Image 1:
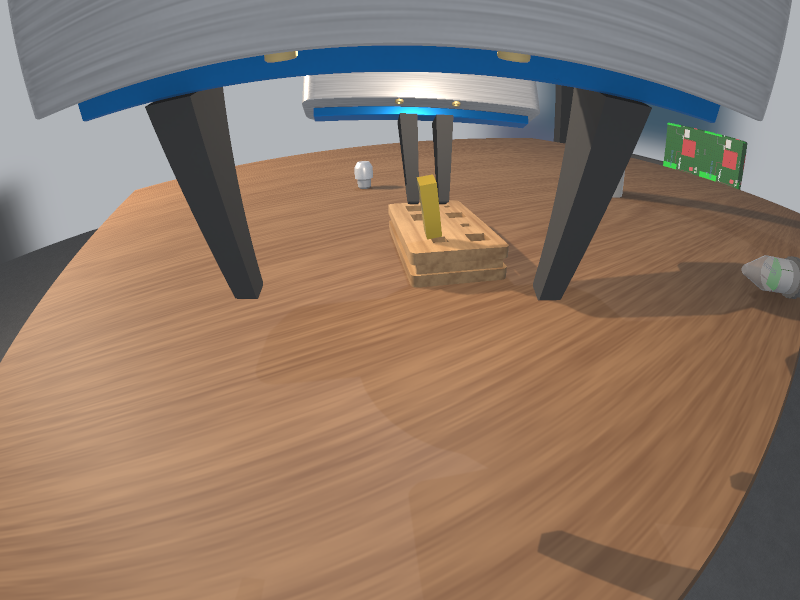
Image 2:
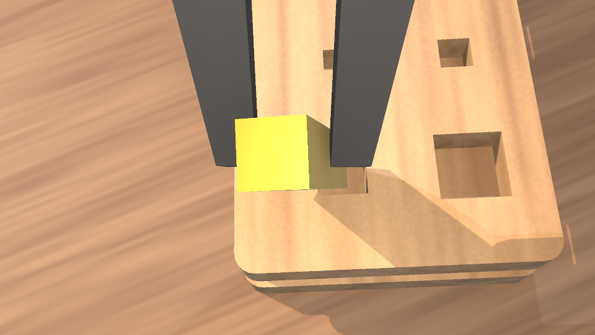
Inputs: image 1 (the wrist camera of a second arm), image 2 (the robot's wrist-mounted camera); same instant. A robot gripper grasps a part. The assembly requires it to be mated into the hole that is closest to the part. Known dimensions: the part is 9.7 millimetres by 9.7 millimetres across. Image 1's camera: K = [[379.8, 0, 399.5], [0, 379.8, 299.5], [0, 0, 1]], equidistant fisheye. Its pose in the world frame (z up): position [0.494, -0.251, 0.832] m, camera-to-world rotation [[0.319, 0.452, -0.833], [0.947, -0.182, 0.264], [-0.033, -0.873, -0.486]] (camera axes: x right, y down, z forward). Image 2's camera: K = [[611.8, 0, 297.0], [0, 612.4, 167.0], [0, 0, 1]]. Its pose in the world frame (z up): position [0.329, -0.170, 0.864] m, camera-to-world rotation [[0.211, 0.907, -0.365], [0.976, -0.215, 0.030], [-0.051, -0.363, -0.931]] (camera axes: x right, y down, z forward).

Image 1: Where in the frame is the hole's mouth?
(439, 239)

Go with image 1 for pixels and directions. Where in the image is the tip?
(433, 233)

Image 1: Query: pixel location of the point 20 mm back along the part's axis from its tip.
(429, 207)

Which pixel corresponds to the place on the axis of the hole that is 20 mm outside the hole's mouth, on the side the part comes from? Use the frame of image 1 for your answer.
(439, 209)

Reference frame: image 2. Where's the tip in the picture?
(321, 164)

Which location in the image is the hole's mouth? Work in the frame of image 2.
(341, 171)

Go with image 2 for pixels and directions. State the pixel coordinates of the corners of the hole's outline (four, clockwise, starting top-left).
(316, 149), (364, 147), (368, 193), (318, 195)

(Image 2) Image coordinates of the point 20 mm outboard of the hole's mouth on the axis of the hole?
(343, 129)

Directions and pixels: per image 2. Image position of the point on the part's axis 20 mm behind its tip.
(301, 159)

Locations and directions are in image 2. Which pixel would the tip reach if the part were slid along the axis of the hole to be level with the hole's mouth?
(322, 172)

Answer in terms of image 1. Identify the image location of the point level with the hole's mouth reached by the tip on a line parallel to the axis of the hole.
(433, 240)

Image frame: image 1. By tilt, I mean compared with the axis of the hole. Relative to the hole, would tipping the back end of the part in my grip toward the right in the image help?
Yes

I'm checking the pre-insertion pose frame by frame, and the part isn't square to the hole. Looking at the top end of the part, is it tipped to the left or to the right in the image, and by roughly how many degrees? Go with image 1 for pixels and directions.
To the left, about 5°

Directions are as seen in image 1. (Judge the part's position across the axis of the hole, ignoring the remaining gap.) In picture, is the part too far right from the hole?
No

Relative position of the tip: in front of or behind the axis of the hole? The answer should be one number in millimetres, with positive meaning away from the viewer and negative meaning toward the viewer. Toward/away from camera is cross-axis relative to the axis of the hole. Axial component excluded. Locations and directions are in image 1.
-1.0

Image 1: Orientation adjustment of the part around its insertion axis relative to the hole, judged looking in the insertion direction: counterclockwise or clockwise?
counterclockwise

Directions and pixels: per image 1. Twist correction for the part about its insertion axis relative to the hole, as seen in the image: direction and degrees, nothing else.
counterclockwise 2°

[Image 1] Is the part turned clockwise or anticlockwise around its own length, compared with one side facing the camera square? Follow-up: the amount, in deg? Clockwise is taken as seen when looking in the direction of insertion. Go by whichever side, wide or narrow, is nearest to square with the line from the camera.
Can't tell exactly from this view: somewhere between 18° clockwise and 13° anticlockwise. A closer look or another angle would help.

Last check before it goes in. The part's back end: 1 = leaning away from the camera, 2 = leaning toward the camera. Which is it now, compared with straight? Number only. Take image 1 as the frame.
2

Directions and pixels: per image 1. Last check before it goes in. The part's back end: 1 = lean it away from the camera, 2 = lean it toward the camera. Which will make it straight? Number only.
1
